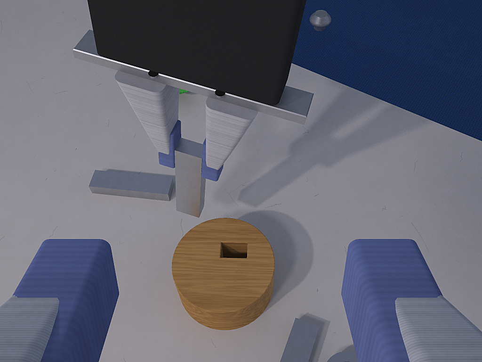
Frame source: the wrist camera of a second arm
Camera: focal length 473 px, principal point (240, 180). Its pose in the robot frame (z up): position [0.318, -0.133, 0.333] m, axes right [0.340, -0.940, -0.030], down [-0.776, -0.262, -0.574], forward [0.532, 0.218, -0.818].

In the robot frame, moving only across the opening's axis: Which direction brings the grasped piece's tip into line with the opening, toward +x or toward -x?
-x

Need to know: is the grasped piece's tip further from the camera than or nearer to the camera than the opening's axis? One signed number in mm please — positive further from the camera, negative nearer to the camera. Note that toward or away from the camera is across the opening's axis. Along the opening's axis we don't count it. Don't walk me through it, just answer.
32.2

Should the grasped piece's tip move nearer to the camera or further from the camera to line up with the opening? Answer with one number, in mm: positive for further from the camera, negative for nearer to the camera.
-32.2

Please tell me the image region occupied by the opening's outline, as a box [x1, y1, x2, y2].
[220, 242, 247, 257]

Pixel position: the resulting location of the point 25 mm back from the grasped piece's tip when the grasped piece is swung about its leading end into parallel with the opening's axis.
(185, 188)

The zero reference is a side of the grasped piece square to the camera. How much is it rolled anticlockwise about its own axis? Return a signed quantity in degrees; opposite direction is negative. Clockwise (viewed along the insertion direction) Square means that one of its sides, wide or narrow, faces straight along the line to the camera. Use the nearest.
-20

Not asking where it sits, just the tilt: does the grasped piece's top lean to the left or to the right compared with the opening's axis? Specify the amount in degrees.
7° right

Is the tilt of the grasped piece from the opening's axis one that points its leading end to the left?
yes

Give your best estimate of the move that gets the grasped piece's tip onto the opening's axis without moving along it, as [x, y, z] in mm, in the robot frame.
[-15.1, -38.2, 0.0]

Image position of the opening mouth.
(233, 249)

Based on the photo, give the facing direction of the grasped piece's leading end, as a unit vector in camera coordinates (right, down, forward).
[-0.10, 0.57, 0.81]

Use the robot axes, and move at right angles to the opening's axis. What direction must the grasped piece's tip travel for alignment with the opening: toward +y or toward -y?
-y

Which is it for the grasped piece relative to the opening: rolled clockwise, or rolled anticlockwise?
clockwise

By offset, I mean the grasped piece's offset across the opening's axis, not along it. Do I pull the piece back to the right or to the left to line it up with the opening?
right

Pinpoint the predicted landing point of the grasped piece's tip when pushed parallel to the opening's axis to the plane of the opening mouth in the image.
(192, 216)

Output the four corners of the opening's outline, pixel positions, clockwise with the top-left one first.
(221, 242), (247, 242), (246, 257), (220, 257)

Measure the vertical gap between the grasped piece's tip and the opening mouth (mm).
11.8

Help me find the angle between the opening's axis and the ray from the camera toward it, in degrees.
27

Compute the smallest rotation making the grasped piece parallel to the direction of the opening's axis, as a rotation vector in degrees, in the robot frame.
[-7, -2, 0]

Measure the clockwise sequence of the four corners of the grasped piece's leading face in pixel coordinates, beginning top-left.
(181, 198), (204, 206), (199, 217), (176, 210)

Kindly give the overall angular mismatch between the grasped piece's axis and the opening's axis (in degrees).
7
